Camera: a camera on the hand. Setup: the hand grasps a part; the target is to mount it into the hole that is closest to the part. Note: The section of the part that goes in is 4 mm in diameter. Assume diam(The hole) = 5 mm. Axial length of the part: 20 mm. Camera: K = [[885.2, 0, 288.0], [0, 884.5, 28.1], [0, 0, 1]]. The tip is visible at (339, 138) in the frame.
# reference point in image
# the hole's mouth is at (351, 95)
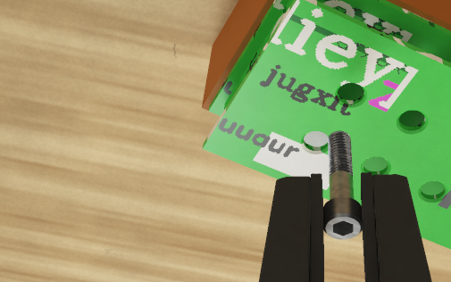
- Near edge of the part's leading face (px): (339, 130)
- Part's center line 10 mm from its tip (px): (341, 181)
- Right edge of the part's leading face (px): (351, 138)
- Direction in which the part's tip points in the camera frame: [0.02, -0.60, 0.80]
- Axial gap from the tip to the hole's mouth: 1.00 cm
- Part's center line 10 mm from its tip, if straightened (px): (340, 179)
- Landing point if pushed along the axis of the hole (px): (338, 102)

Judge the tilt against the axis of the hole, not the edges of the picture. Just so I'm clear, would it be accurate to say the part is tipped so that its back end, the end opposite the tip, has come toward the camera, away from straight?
No

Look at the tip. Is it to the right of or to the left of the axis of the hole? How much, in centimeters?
0.23 cm left

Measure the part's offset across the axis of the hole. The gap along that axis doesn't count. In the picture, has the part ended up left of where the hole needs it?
Yes

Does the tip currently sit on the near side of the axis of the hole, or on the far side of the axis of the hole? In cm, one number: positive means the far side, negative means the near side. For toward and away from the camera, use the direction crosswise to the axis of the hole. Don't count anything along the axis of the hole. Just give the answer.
0.15

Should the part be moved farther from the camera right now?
No
